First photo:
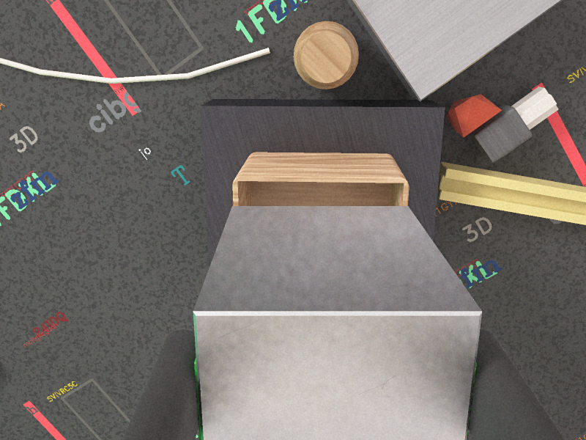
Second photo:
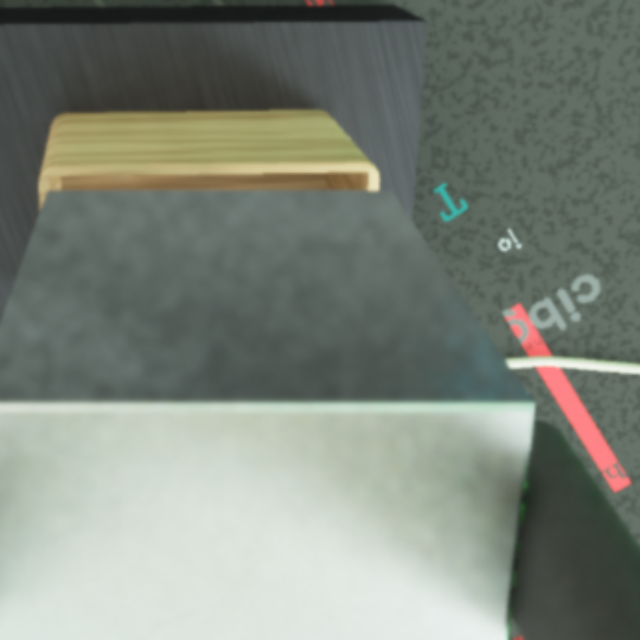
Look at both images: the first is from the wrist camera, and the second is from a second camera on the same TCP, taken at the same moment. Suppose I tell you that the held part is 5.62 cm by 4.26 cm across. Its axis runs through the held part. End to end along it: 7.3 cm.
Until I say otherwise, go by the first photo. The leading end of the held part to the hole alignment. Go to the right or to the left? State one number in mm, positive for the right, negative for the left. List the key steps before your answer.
Leading end at (319, 267), hole at (319, 241)
Gap along the axis ≈ 16.3 mm
Pushed straight in, it lands at (319, 249)
Its miss has a component of 0.2 px to the right
Scale that way ≈ 2.78 px/mm
Offset = 0.2 / 2.78 = 0.1 mm
=> -0.1

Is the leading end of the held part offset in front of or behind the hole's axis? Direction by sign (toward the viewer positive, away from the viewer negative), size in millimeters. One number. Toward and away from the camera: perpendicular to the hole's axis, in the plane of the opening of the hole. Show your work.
The first photo: leading end at (319, 267), hole at (319, 241)
The second photo: leading end at (217, 308), hole at (209, 287)
Let g be the gap along the axis, d the offset away from the first photo's camera, and s the offset to the right in the first photo
s ≈ 0.1 mm
In the first photo it looks 8.4 mm out along the axis: 0.35 g + 0.94 d = 8.4
In the second photo it looks 3.8 mm out along the axis: 0.39 g - 0.9 d - 0.2 s = 3.8
Solving: g = 16.4 mm, d = 2.8 mm
=> -2.8

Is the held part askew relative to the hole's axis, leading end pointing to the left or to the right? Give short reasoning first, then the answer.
Leading end at (319, 267)
50 mm back along its center line: (328, 347)
If it were straight, that would be at (318, 348)
The difference has a component of 10.4 px to the right
At about 4.09 px/mm, that's 10.4 / 4.09 = 2.5 mm
Its tail end leans asin(2.5 / 50) = 3° that way, so its leading end points to the left
=> Left
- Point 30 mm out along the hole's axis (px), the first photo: (318, 276)
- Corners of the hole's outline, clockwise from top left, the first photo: (237, 181), (403, 183), (396, 298), (241, 295)
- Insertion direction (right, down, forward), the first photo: [0.05, -0.32, 0.95]
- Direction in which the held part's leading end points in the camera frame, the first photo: [0.00, -0.31, 0.95]
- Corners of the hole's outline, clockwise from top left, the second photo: (49, 176), (369, 171), (356, 390), (57, 397)
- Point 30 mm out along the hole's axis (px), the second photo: (225, 359)
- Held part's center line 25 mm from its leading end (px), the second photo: (224, 376)
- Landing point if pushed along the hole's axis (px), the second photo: (208, 273)
